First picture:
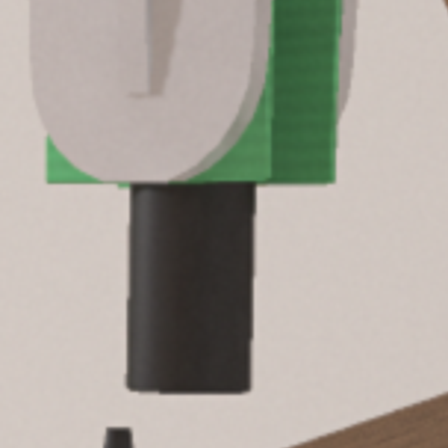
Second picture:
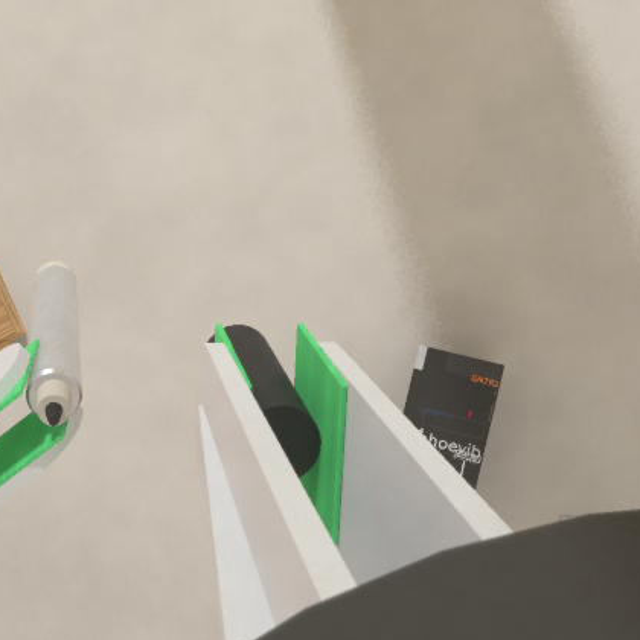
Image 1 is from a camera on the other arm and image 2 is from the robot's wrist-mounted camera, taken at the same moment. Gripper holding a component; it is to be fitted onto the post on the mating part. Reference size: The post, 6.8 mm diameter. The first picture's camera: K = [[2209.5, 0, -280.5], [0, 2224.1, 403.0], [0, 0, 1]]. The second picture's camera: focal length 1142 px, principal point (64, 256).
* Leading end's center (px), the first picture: (188, 391)
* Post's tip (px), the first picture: (118, 427)
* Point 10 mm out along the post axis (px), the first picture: (120, 305)
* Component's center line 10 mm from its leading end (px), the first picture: (190, 287)
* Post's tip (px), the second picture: (53, 420)
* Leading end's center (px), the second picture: (236, 356)
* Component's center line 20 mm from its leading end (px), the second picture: (256, 396)
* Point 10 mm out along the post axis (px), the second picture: (53, 442)
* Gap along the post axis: 1 mm
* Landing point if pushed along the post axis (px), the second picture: (235, 354)
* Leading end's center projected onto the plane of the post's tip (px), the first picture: (188, 398)

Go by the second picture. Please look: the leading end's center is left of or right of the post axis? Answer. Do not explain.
Right

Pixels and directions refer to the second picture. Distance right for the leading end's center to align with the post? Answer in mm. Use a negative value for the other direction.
-34

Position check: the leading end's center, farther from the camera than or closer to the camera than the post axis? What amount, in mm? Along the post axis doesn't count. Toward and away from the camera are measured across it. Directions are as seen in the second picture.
6 mm closer

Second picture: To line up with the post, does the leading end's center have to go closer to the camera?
No

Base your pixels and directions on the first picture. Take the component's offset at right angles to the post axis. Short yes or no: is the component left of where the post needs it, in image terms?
No

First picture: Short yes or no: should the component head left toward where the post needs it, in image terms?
Yes
